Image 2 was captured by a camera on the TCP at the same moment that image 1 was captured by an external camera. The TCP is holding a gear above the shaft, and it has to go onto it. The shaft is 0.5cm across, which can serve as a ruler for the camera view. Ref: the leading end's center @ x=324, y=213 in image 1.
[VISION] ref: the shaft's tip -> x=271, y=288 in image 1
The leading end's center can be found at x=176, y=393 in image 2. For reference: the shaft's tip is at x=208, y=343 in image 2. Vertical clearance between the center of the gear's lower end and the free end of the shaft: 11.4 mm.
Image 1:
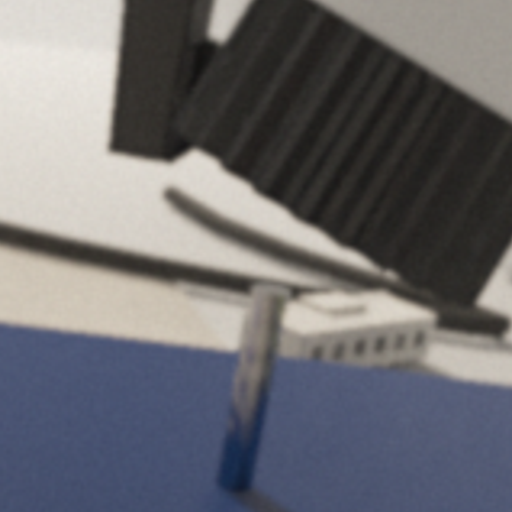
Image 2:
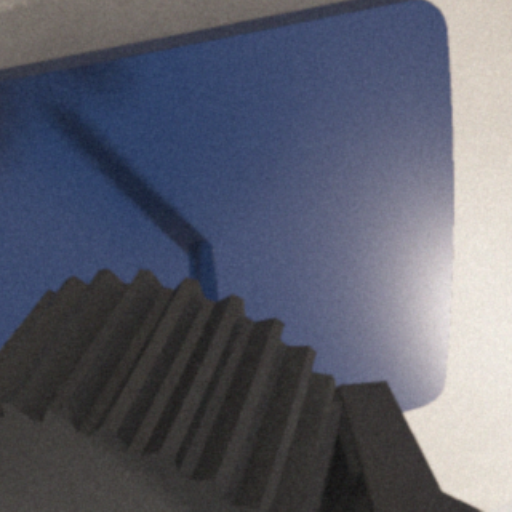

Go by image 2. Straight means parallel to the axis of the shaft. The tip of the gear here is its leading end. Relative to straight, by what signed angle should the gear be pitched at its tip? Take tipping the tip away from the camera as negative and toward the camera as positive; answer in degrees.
-4.4°
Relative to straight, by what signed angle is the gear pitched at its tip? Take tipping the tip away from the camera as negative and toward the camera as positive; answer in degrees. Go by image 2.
+4.4°
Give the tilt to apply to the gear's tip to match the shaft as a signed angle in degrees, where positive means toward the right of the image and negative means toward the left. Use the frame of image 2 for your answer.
-21.0°
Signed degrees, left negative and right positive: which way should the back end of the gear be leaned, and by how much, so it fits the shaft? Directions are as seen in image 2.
+21.0°
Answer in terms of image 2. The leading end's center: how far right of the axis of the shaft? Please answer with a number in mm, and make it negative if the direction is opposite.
-5.2
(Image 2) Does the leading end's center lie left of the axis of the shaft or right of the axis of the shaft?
left
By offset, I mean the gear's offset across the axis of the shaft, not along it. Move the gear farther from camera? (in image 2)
Yes
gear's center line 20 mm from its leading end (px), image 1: x=402, y=85
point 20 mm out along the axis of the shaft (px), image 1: x=299, y=143
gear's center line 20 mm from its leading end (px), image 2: x=120, y=503
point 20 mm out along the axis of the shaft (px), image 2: x=215, y=439
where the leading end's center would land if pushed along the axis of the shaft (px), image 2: x=175, y=342
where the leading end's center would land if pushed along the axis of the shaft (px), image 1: x=308, y=296
